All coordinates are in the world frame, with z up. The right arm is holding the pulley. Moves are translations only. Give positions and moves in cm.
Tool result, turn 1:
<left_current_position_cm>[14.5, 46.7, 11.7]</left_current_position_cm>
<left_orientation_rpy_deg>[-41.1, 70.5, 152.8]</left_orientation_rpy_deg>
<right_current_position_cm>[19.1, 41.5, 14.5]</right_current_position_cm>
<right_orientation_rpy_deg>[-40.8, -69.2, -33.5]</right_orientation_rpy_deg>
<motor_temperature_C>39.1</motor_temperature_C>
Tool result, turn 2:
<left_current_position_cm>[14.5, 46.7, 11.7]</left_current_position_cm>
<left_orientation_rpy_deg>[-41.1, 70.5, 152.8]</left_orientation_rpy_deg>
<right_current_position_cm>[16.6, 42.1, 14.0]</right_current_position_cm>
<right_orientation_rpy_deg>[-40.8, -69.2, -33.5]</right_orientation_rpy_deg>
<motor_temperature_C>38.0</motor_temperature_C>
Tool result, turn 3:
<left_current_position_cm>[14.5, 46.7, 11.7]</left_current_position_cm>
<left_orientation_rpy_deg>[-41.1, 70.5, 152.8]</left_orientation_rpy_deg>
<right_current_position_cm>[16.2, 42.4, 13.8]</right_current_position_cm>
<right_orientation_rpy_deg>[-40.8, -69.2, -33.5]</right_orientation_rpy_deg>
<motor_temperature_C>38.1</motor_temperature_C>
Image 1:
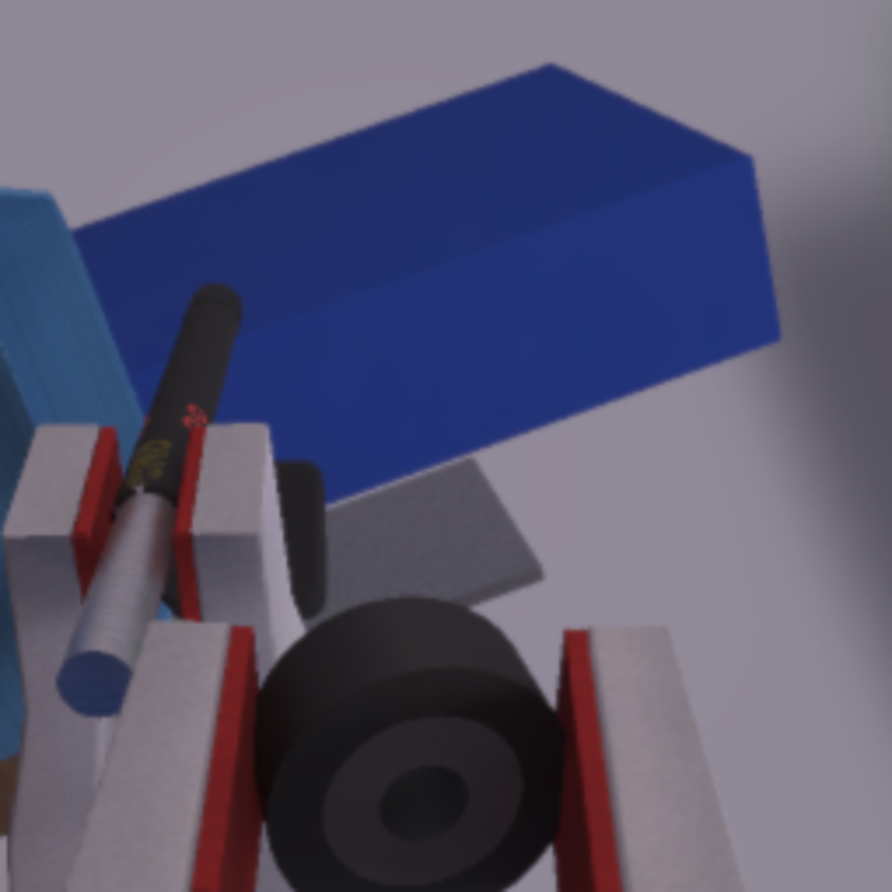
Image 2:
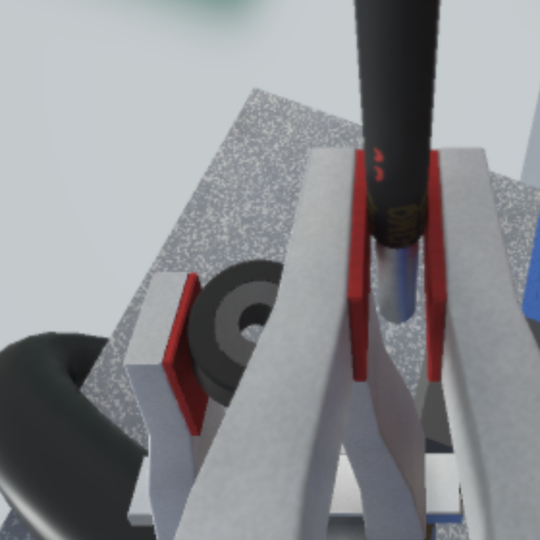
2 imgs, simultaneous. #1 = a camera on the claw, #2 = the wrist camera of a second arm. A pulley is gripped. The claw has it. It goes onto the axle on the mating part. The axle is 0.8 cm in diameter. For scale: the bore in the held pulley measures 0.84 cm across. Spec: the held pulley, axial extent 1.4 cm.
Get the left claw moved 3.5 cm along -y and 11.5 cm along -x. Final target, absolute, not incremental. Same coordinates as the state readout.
[3.0, 43.2, 11.7]
